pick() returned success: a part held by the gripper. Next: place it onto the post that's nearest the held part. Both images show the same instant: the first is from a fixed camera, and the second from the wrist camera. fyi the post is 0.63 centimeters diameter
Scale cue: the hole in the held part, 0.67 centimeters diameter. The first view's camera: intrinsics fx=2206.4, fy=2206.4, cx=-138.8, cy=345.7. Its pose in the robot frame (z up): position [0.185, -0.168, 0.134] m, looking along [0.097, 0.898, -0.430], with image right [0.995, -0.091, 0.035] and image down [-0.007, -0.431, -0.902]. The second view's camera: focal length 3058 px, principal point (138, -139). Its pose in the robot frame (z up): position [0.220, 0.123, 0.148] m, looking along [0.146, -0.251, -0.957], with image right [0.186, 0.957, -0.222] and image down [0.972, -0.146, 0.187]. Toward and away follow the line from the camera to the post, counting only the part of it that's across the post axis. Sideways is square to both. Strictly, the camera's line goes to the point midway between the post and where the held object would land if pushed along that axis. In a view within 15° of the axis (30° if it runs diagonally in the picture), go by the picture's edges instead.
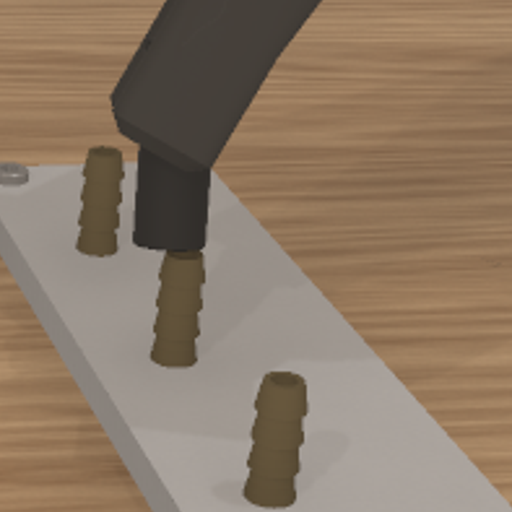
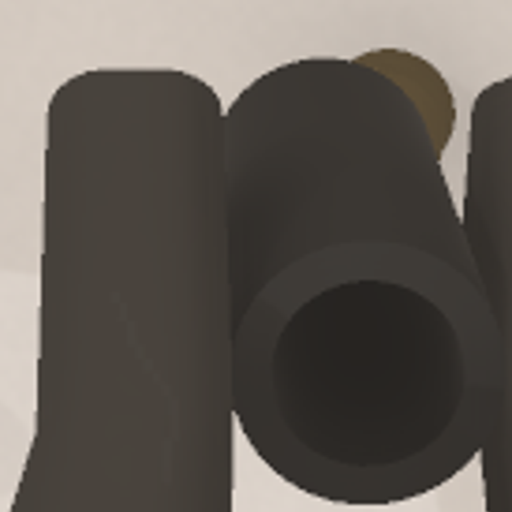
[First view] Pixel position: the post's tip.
(184, 252)
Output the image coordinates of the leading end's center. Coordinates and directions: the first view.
(168, 245)
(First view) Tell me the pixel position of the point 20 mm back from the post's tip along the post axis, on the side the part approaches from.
(199, 109)
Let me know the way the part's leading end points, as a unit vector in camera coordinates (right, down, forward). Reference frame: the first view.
[-0.04, 0.98, 0.22]
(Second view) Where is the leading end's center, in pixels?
(321, 163)
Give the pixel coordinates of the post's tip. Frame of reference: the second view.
(339, 205)
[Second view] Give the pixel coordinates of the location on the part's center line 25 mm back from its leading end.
(364, 355)
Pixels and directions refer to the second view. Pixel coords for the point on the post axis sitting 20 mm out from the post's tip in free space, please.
(254, 363)
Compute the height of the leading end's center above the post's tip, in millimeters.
1 mm
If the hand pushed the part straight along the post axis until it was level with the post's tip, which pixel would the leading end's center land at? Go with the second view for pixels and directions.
(326, 156)
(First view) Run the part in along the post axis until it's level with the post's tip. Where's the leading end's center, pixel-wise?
(168, 253)
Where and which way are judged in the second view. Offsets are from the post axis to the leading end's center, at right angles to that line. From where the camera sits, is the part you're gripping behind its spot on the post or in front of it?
In front
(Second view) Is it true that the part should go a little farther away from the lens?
Yes
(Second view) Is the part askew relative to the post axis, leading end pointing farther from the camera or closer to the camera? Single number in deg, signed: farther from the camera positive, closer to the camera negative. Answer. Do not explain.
7
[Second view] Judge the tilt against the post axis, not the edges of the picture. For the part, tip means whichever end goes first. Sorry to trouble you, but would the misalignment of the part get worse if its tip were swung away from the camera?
Yes
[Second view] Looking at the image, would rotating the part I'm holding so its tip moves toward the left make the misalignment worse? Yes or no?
Yes
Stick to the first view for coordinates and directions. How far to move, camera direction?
1 mm away from the camera.
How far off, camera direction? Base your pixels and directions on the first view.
1 mm too close to the camera.
